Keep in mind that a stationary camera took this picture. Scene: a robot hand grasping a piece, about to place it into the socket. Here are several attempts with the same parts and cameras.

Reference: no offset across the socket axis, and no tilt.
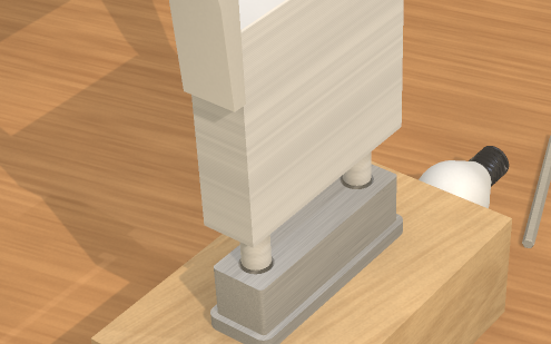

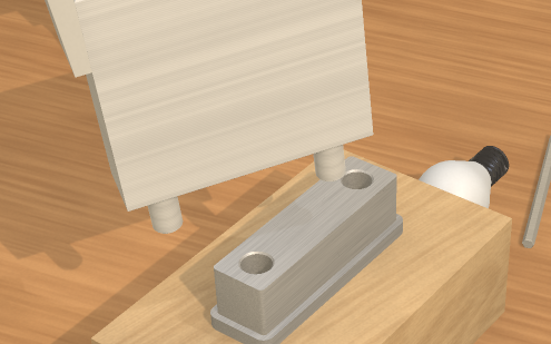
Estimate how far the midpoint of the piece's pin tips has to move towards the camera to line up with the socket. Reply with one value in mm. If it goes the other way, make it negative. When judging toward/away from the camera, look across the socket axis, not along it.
-8
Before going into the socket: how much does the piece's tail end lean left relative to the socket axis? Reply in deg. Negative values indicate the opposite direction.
4
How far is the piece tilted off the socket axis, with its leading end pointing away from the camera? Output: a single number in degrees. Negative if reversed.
4

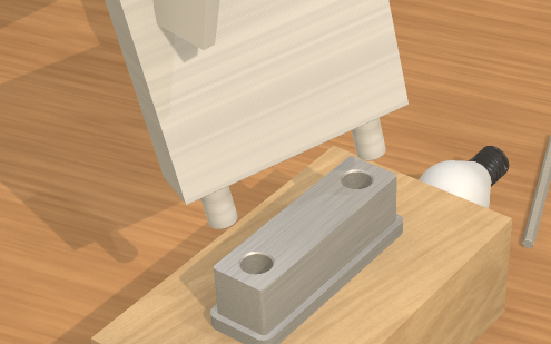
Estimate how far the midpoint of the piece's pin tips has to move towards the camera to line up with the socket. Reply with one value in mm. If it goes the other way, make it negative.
2
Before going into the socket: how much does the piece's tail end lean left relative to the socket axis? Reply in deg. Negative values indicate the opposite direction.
10
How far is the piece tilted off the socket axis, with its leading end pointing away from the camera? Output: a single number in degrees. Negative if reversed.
-2

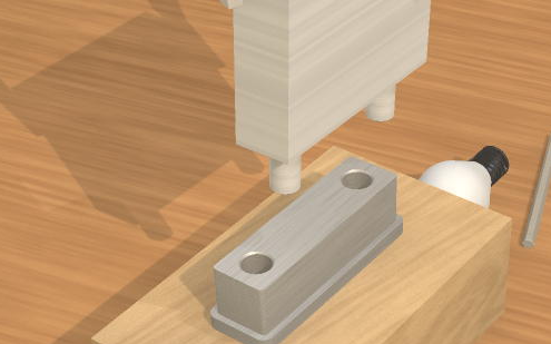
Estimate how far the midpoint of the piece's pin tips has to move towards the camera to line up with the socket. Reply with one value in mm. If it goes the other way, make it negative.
8
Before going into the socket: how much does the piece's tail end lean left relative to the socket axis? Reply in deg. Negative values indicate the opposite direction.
-2
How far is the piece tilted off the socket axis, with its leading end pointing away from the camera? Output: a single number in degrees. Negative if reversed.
-3

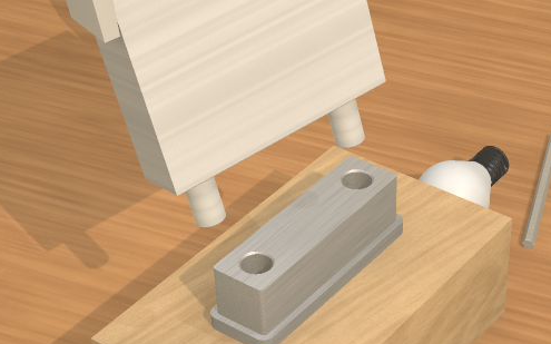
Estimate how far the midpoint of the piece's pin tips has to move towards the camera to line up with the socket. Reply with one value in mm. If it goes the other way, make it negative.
-8
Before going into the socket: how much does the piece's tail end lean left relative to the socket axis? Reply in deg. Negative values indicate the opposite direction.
12
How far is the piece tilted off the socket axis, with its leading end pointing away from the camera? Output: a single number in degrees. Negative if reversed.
-8

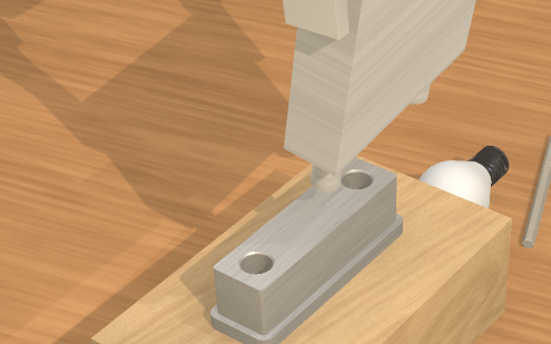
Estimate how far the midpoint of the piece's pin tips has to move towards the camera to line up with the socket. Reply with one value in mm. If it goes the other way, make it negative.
20
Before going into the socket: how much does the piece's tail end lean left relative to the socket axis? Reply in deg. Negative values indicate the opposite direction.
-7
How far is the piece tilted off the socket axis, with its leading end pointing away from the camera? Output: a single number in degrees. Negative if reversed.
9

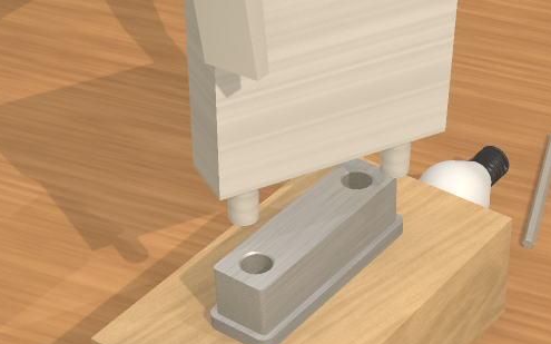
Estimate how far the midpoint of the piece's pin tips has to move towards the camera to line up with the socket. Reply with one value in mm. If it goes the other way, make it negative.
-3
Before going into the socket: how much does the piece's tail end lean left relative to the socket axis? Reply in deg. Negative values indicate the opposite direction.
-2
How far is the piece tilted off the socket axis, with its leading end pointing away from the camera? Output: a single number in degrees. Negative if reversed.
2

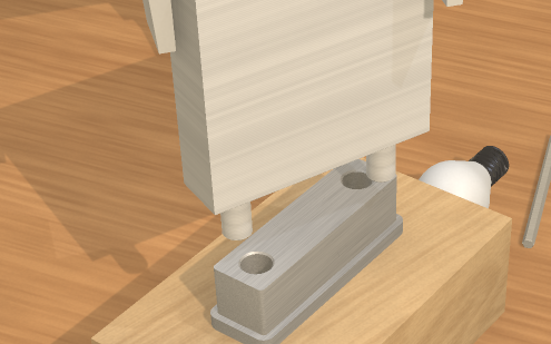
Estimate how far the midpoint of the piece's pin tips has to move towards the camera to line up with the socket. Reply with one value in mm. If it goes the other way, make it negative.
-3
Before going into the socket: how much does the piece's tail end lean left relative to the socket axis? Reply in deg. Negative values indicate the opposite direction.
0
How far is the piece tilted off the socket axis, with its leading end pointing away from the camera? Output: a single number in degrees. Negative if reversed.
0
